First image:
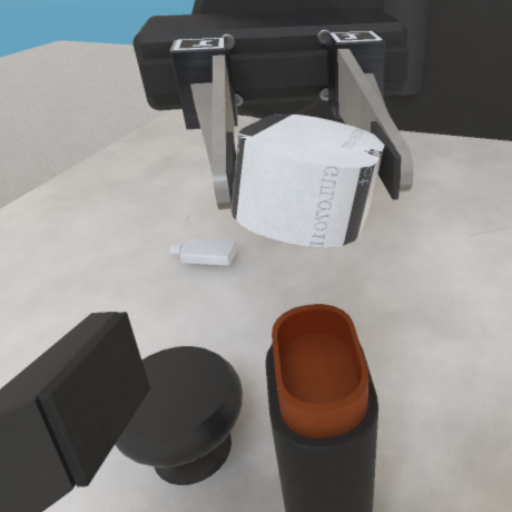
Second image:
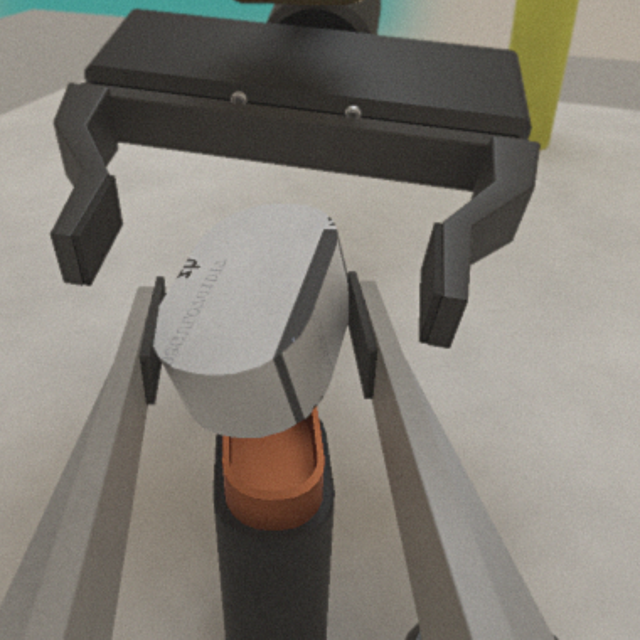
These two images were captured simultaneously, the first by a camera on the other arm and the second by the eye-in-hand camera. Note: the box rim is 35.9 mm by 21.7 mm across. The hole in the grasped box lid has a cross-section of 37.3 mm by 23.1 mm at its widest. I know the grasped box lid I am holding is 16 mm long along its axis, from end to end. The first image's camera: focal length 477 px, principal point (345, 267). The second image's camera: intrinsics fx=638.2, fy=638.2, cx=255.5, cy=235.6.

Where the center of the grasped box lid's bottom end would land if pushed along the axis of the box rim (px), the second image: (272, 470)
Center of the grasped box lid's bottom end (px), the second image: (270, 340)
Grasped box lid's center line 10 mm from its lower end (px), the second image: (256, 302)
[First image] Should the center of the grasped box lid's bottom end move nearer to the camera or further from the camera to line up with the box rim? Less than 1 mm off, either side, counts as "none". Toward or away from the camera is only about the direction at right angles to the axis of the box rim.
Nearer
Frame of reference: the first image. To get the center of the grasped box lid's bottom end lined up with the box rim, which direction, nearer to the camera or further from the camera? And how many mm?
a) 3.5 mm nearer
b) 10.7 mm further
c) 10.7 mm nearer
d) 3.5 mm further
c
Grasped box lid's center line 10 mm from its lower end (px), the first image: (313, 164)
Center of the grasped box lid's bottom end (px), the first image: (305, 207)
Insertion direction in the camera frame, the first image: [0.01, 0.80, 0.60]
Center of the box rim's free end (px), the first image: (317, 351)
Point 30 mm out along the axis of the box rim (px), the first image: (312, 252)
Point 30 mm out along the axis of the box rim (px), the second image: (270, 325)
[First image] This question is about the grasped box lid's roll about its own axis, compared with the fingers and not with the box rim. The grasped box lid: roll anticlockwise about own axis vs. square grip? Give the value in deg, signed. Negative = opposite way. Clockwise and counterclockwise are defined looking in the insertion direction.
-20
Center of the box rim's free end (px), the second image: (272, 430)
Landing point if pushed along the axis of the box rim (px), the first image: (313, 322)
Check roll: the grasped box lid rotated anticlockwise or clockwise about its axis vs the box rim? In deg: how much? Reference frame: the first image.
21° clockwise
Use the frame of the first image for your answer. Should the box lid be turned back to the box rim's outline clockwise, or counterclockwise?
counterclockwise
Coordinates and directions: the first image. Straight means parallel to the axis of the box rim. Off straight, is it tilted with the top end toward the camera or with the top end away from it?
Top away
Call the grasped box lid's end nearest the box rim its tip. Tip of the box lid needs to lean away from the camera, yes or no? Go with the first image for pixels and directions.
Yes
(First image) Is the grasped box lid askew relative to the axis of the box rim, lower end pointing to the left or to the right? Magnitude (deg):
13° left
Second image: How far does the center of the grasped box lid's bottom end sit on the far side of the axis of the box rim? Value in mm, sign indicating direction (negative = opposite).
-10.7
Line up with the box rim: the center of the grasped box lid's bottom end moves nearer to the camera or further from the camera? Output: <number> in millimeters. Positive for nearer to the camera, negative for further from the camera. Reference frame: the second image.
-10.7
